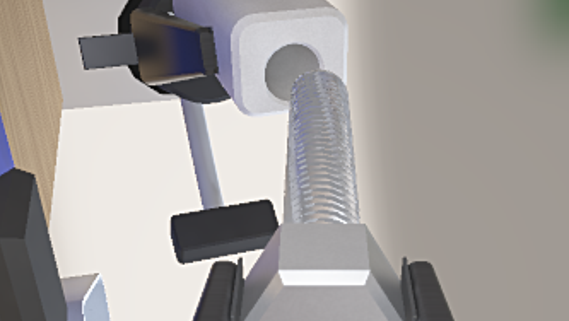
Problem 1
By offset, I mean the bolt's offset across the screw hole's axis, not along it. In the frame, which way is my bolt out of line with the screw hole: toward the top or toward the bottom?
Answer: top

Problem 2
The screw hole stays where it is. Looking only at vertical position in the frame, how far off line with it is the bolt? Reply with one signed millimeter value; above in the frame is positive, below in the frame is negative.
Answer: +2.5 mm

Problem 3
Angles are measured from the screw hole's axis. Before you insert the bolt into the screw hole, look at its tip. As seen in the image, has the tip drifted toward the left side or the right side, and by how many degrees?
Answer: The right side, 20 degrees
